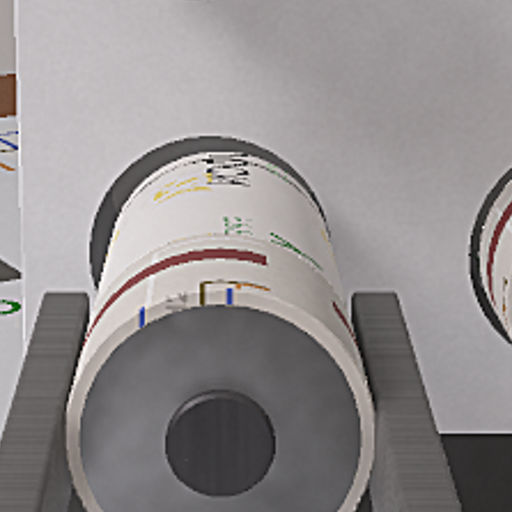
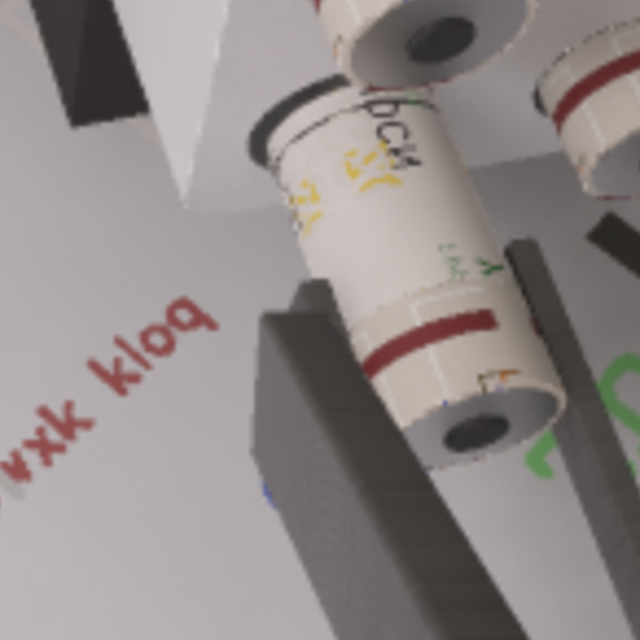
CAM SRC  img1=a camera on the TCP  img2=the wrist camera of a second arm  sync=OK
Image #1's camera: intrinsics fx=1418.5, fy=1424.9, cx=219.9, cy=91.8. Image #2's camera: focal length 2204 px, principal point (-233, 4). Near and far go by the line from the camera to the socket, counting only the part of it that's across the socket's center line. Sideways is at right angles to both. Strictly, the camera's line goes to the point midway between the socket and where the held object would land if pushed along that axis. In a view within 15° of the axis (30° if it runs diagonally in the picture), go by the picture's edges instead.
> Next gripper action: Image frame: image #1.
Move the gripped battery 1.2 mm left. Then guide it straight in.
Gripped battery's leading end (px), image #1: (220, 259)
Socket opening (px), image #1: (210, 254)
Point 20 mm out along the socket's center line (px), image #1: (208, 311)
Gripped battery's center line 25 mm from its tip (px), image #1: (220, 334)
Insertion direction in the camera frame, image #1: [0.00, -0.18, 0.98]
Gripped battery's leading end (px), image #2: (350, 128)
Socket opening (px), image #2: (340, 122)
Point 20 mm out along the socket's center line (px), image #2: (386, 235)
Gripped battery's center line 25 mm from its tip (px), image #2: (409, 271)
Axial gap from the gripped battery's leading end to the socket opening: 1.2 mm
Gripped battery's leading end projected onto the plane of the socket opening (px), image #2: (347, 121)
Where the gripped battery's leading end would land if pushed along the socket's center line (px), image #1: (220, 256)
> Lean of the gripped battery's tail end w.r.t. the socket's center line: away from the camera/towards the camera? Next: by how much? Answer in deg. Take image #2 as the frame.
0°
